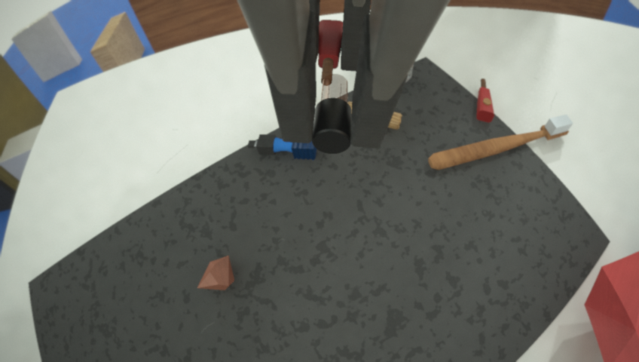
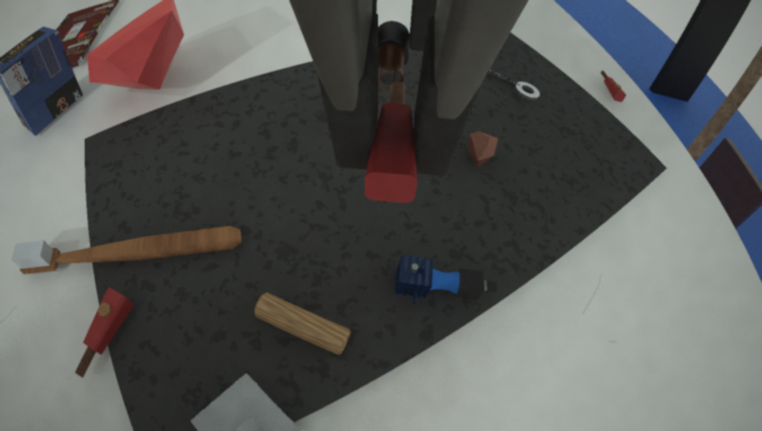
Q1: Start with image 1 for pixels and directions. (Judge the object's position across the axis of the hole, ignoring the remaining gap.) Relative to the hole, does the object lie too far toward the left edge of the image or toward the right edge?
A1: It lies too far toward the left edge.
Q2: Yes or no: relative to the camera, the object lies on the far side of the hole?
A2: Yes
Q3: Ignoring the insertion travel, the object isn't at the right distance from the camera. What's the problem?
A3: It's too far from the camera.
